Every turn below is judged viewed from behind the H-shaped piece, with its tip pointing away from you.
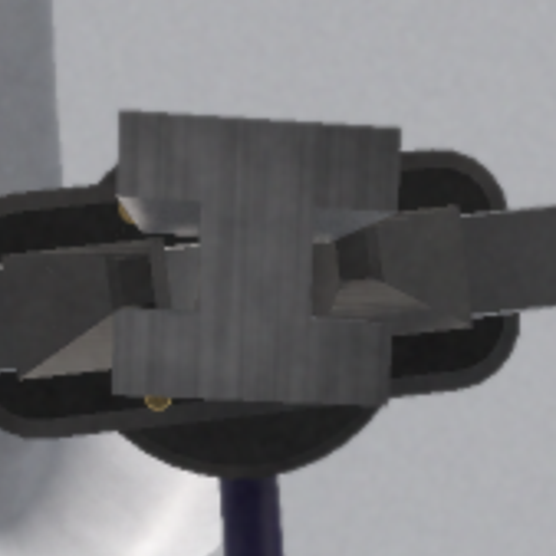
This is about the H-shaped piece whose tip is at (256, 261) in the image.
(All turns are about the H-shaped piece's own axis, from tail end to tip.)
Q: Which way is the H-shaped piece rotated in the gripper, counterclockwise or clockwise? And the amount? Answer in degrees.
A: 9° counterclockwise

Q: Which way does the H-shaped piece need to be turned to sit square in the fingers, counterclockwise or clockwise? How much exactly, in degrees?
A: 9° clockwise
